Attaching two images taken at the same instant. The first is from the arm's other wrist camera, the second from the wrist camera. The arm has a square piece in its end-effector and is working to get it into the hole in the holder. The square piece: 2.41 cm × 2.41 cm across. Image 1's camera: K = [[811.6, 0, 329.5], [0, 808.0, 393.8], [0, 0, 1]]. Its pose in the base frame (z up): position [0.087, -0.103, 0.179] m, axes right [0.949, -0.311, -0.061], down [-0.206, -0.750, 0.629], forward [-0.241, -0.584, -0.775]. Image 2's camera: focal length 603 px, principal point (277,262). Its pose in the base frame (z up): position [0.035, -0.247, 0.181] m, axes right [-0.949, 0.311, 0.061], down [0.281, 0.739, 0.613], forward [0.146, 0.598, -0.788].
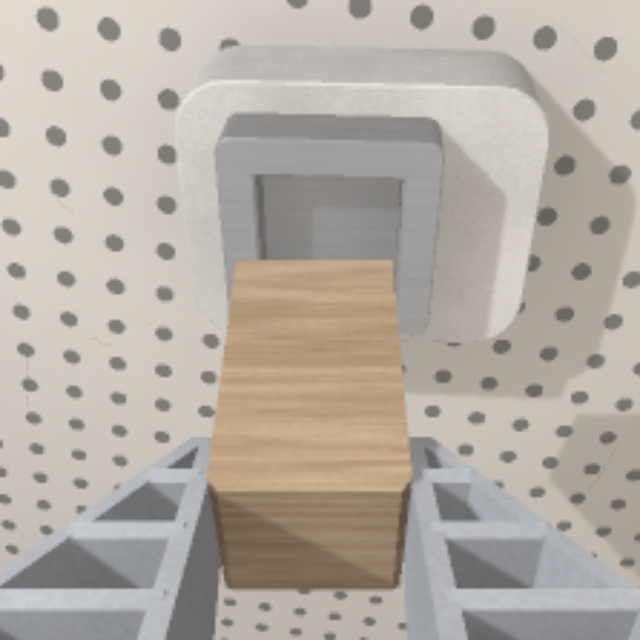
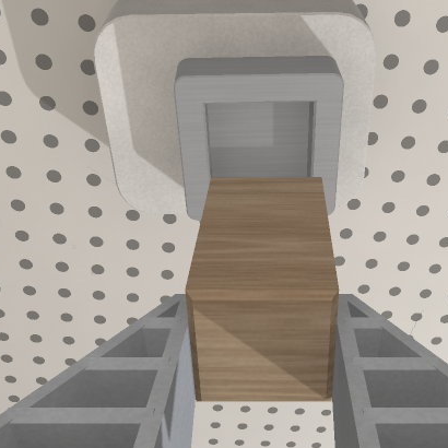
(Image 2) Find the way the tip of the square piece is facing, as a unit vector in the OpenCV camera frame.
[0.00, -0.53, 0.85]

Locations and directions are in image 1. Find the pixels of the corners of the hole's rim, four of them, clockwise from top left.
(255,176), (402,181), (394,306), (262,301)

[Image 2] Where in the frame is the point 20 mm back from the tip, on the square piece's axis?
(265,270)

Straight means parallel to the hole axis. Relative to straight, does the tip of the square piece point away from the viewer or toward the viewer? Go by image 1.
toward

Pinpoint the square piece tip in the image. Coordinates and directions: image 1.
(315,314)

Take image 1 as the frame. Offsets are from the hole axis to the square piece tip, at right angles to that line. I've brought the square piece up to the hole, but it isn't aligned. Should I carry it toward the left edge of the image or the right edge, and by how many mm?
The right edge, 1 mm

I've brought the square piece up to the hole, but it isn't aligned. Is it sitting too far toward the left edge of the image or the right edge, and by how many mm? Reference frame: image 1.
The left edge, 1 mm

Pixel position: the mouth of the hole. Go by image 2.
(260,153)

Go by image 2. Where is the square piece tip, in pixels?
(267,223)

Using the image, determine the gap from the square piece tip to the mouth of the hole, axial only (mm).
29

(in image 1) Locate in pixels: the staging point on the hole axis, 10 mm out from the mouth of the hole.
(325,270)

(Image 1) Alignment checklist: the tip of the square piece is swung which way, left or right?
left

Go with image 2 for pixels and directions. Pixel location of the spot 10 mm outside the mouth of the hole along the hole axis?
(262,171)

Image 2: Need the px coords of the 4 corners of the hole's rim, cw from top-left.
(204,104), (314,102), (310,195), (211,198)

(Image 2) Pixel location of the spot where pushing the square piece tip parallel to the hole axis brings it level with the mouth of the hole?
(261,162)

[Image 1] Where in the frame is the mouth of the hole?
(328,244)

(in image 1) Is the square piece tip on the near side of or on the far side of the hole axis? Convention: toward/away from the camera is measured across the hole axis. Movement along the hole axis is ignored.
Near side

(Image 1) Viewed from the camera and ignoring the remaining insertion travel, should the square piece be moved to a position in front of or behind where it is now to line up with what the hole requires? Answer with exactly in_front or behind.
behind

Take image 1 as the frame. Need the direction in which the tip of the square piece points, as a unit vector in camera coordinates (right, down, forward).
[0.00, -0.71, 0.70]

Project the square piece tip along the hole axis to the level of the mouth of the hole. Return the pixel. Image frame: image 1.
(326,231)
